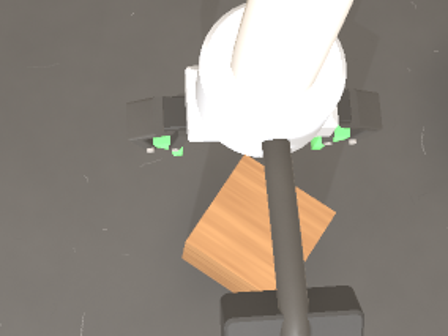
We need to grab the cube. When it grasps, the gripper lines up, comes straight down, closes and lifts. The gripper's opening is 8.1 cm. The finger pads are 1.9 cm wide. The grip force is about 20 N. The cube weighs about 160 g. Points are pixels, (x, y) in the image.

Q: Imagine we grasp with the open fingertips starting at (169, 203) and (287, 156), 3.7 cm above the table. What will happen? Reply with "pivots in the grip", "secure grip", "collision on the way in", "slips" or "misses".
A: slips
